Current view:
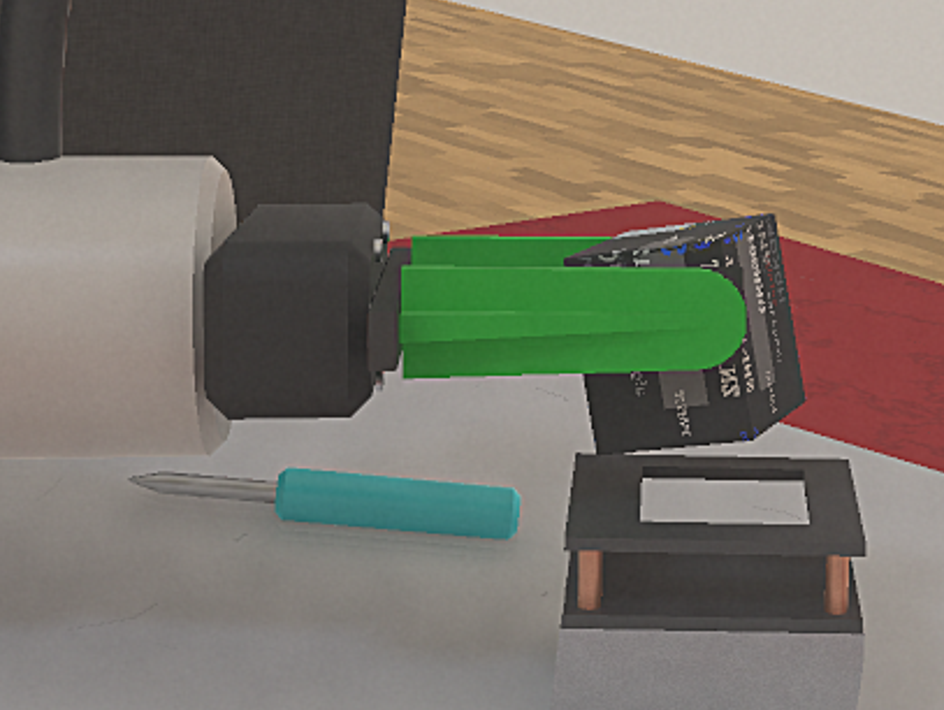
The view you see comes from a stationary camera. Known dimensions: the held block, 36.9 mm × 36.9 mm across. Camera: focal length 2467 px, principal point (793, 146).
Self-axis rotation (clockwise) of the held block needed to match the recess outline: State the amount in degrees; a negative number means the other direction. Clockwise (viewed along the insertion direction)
-20

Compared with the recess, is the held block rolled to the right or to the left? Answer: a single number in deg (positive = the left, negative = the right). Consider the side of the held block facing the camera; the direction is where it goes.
20

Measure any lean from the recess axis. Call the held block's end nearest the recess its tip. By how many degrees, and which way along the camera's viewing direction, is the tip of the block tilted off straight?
7° toward the camera

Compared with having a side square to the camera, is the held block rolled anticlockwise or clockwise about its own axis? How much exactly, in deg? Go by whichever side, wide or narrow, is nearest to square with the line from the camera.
Clockwise, 22°

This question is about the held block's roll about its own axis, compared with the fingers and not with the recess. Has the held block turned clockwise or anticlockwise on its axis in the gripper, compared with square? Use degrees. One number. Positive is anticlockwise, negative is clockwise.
-25

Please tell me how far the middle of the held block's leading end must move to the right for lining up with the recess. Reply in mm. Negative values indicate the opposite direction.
5.2

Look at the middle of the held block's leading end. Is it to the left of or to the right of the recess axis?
Left

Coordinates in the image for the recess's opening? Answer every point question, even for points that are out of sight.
(724, 494)

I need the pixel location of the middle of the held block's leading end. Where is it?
(703, 428)

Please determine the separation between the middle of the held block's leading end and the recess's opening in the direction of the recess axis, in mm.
15.6 mm

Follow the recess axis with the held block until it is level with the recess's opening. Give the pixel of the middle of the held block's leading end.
(701, 495)
